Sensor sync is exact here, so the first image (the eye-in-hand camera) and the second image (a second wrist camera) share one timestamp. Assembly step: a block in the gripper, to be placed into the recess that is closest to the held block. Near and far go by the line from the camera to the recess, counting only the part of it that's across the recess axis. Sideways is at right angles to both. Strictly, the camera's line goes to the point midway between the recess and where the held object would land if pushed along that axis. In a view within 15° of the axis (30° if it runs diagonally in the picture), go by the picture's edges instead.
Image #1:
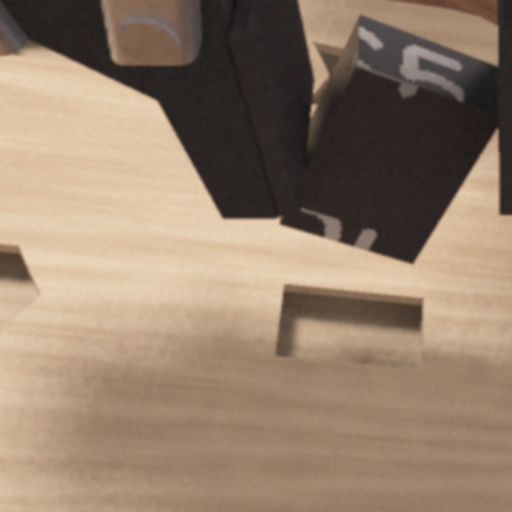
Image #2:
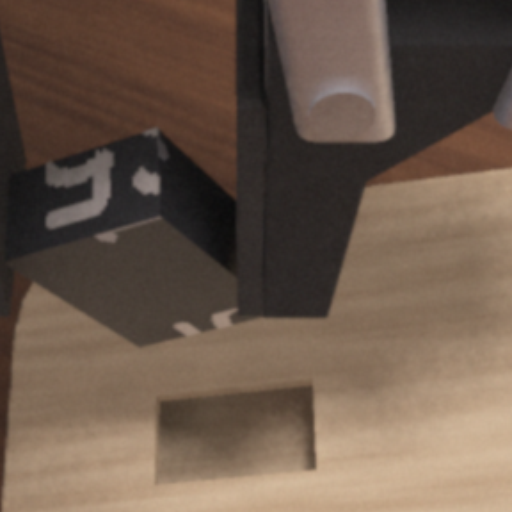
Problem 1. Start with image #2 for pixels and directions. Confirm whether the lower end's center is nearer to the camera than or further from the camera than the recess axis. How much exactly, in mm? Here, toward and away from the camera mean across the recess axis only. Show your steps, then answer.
Image #2: lower end at (206, 292), recess at (234, 431)
Image #1: lower end at (348, 219), recess at (351, 326)
Let g be the gap along the axis, d the offset away from image #2's camera, and s the offset to the right in image #2
s ≈ 3.5 mm
In image #2 it looks 13.4 mm out along the axis: 0.46 g + 0.89 d - 0.02 s = 13.4
In image #1 it looks 11.7 mm out along the axis: 0.57 g - 0.74 d - 0.36 s = 11.7
Solving: g = 25.4 mm, d = 2.0 mm
Final answer: Further, 2.0 mm
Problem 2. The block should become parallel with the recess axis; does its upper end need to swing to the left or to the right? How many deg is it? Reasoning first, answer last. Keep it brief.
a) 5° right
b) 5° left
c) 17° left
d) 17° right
Lower end at (206, 292)
20 mm back along its center line: (96, 209)
If it were straight, that would be at (154, 173)
The difference has a component of 67.6 px to the left
At about 11.73 px/mm, that's 67.6 / 11.73 = 5.8 mm
Its upper end leans asin(5.8 / 20) = 17° that way, so its lower end points to the right
Final answer: d
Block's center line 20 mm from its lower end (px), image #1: (420, 86)
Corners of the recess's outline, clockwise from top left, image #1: (283, 283), (423, 298), (421, 369), (274, 356)
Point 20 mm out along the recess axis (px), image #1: (368, 230)
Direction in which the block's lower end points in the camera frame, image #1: [-0.45, 0.63, 0.63]
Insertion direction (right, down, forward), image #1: [-0.20, 0.59, 0.78]
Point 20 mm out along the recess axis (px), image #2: (194, 350)
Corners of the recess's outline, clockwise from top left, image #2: (156, 395), (312, 378), (316, 470), (154, 485)
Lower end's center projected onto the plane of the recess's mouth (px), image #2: (255, 404)
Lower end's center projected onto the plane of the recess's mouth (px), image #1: (330, 344)
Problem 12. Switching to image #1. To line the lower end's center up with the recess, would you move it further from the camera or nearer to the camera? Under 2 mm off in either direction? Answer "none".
Further
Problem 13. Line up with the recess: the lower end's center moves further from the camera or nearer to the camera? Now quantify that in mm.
Further, 3.3 mm
